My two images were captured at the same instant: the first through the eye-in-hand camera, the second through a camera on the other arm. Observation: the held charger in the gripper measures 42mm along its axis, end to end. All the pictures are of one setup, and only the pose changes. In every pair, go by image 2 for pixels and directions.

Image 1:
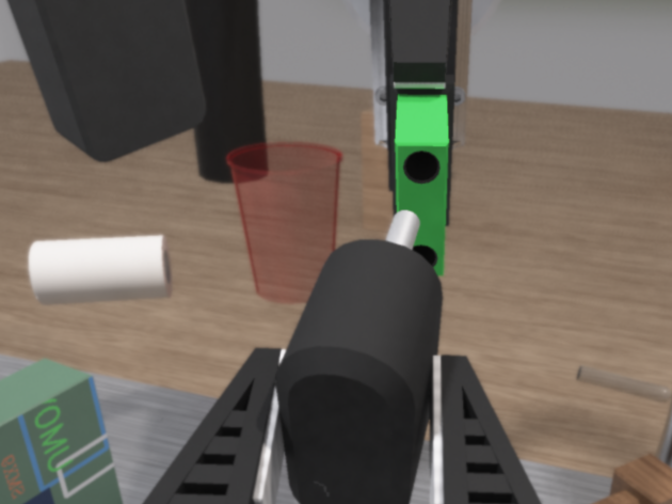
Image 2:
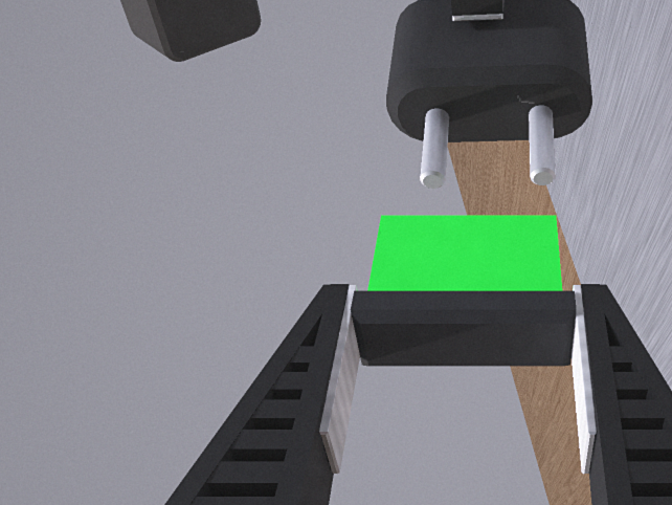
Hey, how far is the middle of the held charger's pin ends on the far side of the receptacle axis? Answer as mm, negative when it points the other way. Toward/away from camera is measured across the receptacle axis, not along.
-3
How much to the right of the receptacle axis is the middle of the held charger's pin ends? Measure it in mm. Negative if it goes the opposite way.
3
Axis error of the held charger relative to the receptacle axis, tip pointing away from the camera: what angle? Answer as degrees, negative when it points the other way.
10
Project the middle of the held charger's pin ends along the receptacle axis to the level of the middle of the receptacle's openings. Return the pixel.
[486, 221]
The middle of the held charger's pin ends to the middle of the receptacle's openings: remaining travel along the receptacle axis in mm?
11 mm

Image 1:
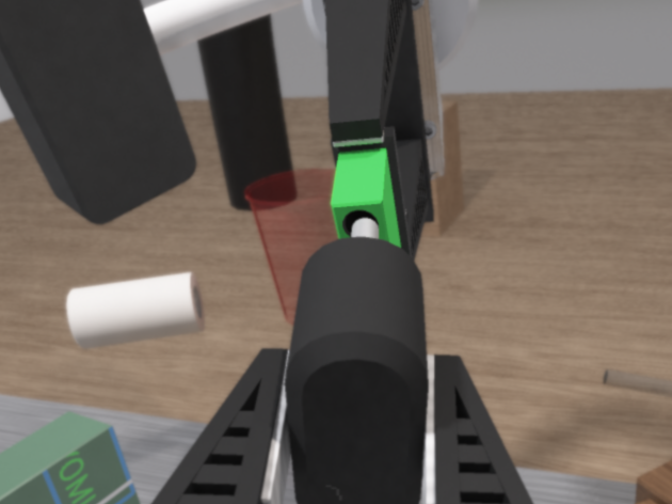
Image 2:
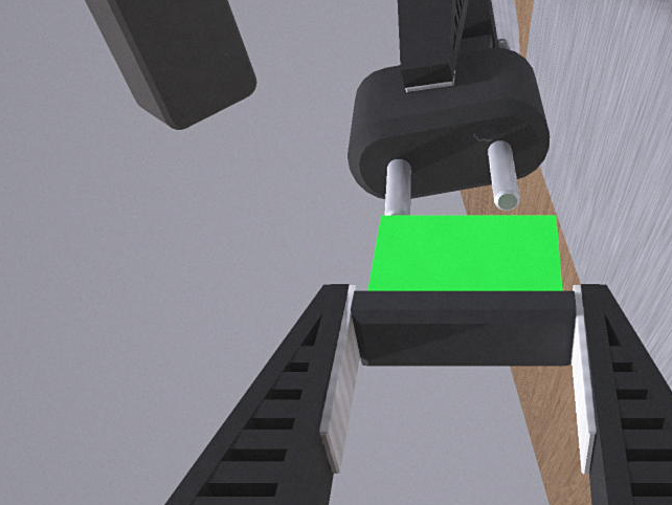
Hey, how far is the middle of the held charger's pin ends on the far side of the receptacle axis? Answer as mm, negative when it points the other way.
0
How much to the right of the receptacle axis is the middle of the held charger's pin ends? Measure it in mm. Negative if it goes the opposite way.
-3
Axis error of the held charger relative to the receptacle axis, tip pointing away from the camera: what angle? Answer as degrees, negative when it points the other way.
-3
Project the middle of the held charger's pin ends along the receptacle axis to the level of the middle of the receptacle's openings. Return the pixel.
[450, 235]
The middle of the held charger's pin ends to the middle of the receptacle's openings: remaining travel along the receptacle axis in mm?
6 mm

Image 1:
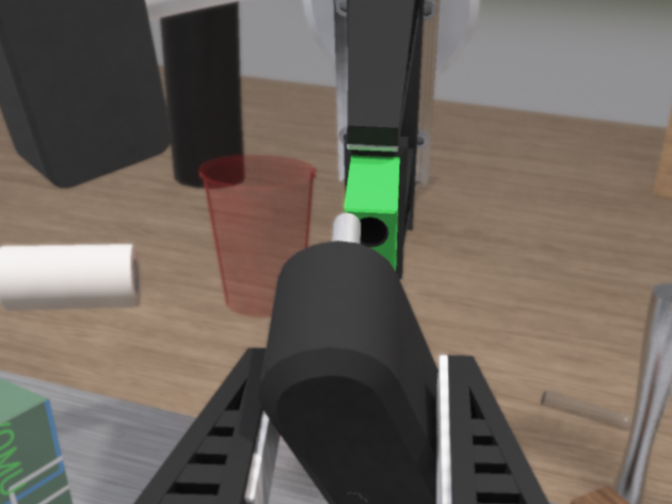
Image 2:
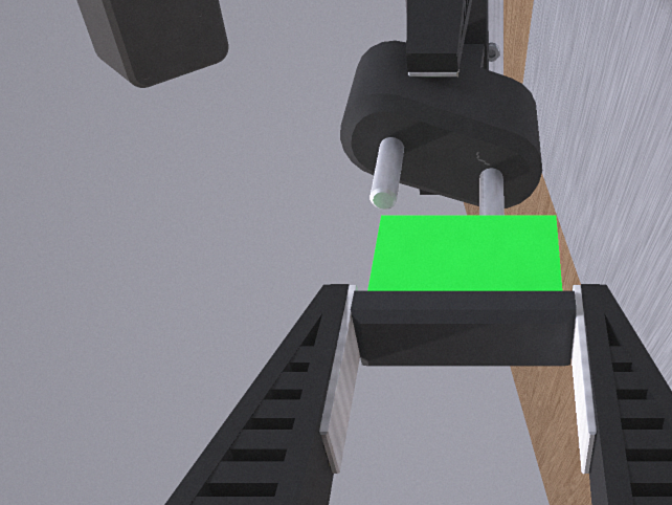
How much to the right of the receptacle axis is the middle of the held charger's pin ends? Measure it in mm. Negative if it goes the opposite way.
-5
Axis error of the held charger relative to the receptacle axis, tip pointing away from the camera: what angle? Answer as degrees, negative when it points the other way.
-2
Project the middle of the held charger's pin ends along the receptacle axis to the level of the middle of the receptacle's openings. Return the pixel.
[436, 233]
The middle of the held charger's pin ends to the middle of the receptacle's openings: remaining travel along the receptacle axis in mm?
4 mm

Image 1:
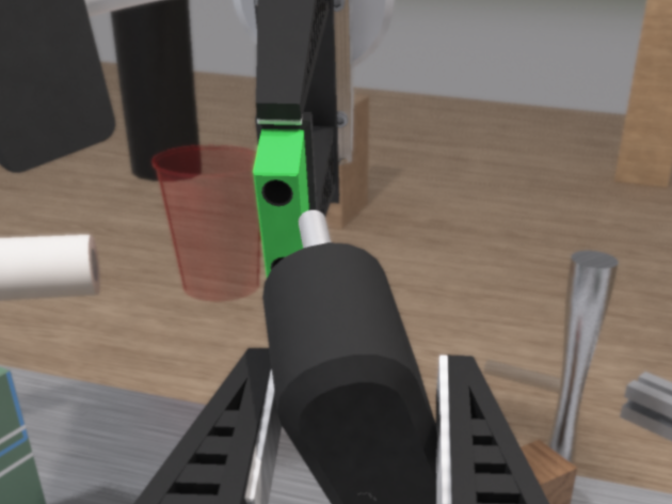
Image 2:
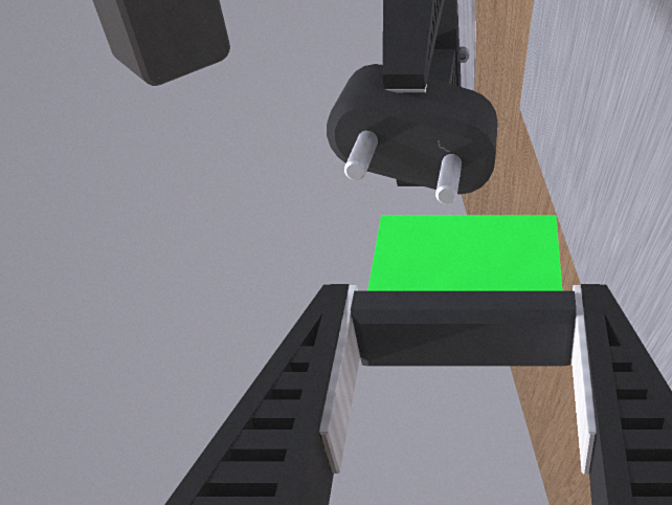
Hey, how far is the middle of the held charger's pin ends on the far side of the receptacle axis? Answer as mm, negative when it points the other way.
14
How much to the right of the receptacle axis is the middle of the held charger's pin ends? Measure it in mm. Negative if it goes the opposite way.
-13
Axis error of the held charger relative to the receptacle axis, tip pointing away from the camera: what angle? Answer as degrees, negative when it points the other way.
-10
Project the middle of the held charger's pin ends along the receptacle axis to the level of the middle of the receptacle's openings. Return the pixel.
[384, 287]
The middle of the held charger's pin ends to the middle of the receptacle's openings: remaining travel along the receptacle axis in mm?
30 mm

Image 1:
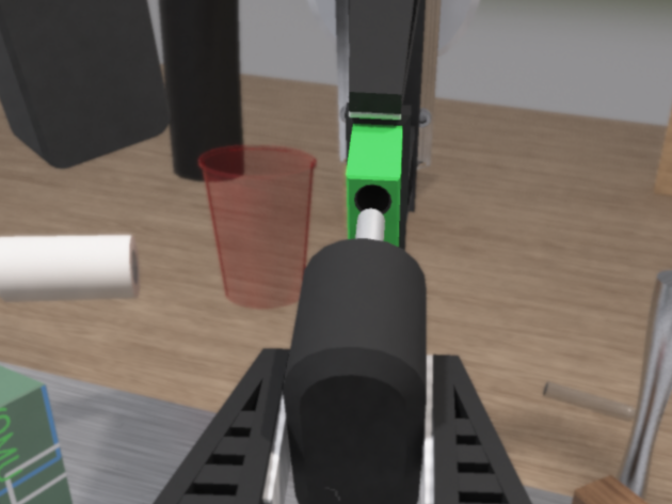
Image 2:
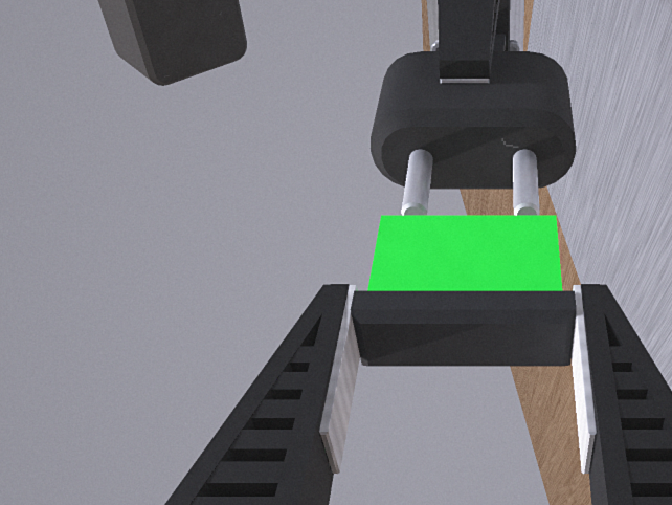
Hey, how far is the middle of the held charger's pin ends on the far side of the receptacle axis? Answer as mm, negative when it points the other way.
0
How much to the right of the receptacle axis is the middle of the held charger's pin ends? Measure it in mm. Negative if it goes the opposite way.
0
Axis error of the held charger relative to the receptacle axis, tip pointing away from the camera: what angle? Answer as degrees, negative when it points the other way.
0
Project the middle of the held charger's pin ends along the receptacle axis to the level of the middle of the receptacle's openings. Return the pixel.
[469, 234]
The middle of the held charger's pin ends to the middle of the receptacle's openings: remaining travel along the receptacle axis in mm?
5 mm

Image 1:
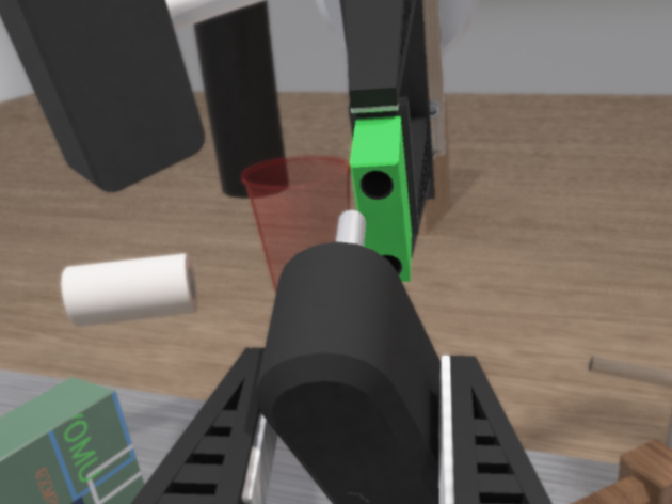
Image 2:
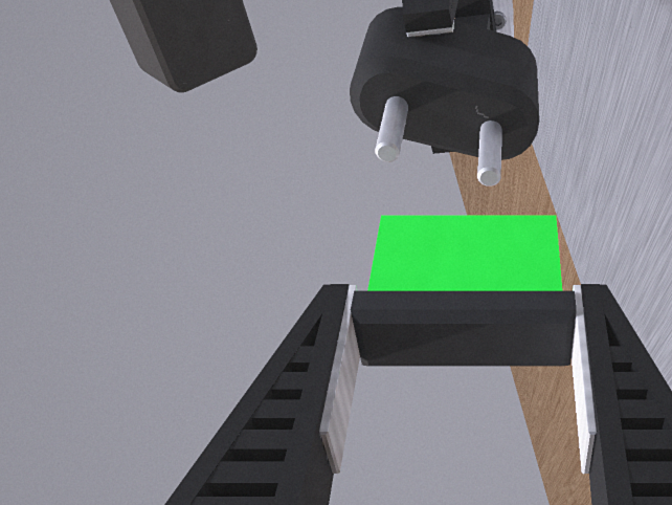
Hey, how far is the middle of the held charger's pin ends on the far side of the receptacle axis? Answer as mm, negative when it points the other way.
1
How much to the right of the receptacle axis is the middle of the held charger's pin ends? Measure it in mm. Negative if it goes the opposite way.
-6
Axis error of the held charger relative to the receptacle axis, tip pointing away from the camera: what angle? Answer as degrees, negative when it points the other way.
0
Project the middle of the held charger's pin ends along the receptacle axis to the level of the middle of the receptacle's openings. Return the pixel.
[431, 235]
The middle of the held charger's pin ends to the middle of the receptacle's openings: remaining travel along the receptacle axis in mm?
19 mm
